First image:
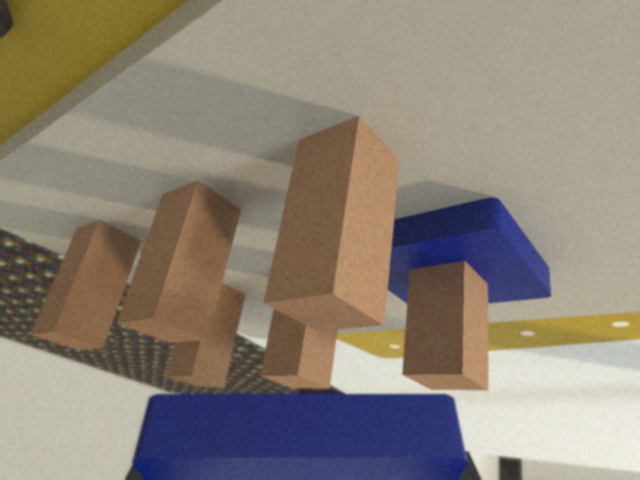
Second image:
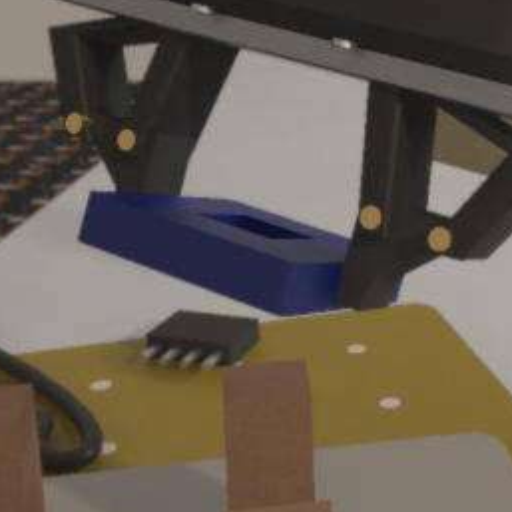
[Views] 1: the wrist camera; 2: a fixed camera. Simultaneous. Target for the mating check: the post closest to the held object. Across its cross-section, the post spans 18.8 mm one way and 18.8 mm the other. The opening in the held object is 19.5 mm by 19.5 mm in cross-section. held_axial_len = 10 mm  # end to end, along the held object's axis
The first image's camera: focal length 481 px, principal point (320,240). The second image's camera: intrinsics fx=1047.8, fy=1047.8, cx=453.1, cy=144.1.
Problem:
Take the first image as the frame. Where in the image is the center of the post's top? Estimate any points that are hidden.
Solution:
(323,314)

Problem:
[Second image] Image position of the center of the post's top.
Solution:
(265,380)

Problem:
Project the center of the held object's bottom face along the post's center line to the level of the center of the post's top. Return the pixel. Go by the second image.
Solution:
(251,390)

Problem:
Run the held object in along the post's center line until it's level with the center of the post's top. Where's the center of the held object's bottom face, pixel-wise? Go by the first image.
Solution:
(324,322)

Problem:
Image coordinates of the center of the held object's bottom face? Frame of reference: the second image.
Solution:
(246,273)

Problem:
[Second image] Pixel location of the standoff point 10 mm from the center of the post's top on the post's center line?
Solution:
(264,339)

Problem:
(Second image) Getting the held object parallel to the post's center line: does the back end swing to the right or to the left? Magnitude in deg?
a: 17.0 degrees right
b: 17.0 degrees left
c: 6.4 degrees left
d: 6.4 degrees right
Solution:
b

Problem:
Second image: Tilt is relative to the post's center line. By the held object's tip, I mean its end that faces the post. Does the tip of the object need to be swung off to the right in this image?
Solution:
Yes.

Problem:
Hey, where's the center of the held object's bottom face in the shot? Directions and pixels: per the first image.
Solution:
(304,452)

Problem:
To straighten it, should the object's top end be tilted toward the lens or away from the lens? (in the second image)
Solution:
Toward the lens, 9.0 degrees.

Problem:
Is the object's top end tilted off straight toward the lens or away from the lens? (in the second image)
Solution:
Away from the lens, 9.0 degrees.

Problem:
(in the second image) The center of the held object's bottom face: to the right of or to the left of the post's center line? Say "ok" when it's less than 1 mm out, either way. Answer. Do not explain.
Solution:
Left

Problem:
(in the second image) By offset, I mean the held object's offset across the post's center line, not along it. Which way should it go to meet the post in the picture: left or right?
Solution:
Right

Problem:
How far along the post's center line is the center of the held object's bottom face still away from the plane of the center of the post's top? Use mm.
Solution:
27.3 mm

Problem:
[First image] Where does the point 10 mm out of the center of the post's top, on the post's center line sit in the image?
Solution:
(316,360)

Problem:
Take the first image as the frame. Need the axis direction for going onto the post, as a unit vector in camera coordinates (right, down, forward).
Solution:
[0.15, -0.88, 0.45]

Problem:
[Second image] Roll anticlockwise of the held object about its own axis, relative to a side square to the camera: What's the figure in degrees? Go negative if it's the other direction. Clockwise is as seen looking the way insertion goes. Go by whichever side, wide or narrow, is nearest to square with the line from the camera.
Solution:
-31.7

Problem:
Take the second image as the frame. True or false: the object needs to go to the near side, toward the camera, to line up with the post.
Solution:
False

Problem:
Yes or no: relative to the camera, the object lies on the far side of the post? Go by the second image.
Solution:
No

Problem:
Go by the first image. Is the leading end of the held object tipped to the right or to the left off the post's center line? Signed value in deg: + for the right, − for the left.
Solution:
-7.6

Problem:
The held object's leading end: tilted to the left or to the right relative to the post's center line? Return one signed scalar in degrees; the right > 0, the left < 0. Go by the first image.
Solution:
-7.6
